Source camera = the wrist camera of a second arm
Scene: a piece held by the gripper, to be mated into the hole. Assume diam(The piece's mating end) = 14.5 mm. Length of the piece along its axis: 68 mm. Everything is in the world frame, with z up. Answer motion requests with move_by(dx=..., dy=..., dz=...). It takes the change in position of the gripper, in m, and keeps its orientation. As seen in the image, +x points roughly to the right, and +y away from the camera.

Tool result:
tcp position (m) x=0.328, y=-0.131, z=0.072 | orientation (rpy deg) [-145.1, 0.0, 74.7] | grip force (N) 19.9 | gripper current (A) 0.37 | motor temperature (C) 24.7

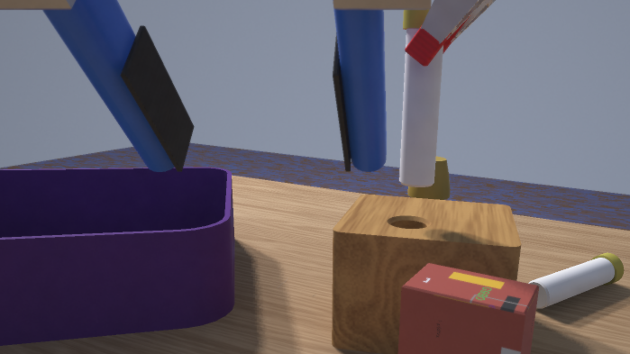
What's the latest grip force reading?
19.9 N
